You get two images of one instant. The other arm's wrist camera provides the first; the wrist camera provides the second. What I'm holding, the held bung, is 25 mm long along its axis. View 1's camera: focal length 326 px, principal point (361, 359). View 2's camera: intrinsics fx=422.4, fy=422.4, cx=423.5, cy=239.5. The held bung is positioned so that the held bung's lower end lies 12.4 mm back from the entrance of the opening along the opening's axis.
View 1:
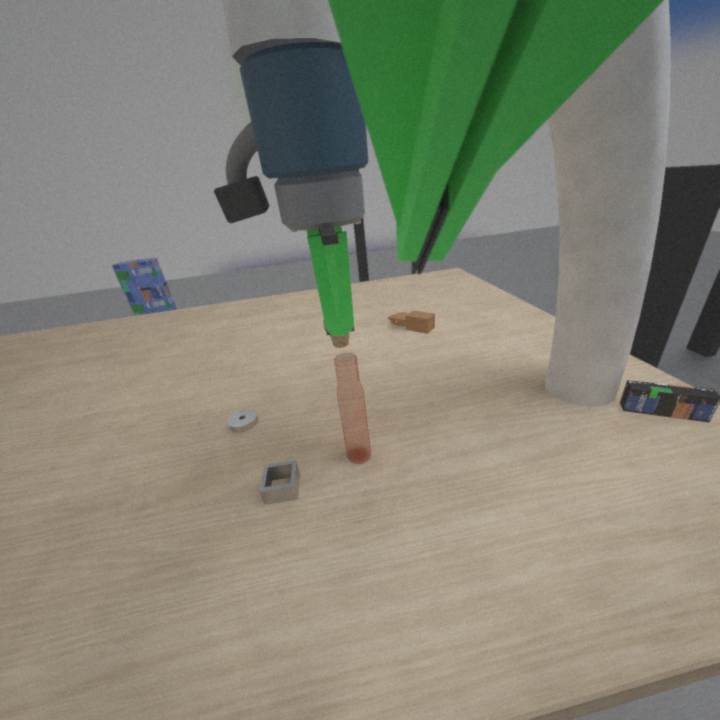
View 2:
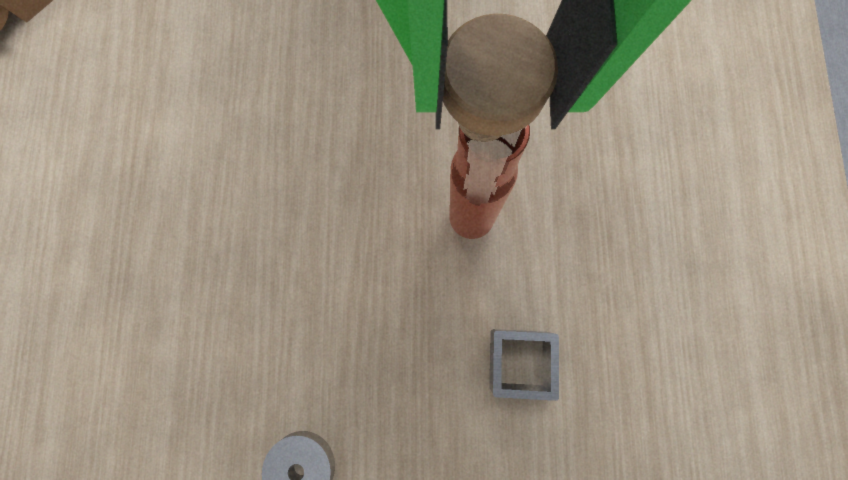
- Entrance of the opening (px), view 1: (345, 357)
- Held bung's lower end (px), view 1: (341, 343)
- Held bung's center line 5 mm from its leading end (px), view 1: (340, 339)
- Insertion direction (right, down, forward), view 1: [0.10, 0.87, 0.48]
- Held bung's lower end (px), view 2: (483, 117)
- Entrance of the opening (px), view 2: (494, 129)
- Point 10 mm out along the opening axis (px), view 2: (498, 114)
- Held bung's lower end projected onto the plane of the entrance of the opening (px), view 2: (480, 135)
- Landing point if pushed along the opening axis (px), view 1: (342, 355)

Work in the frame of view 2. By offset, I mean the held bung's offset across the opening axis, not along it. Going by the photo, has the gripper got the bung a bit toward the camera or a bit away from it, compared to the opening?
A bit toward the camera, 2.6 mm.

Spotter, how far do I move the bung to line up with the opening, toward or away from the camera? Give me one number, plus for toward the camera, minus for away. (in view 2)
-2.6 mm

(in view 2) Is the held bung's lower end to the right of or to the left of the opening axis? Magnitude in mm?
Left, 3.8 mm

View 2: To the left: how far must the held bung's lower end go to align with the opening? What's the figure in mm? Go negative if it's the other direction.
-3.8

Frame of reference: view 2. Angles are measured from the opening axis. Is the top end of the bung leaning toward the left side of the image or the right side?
Right side
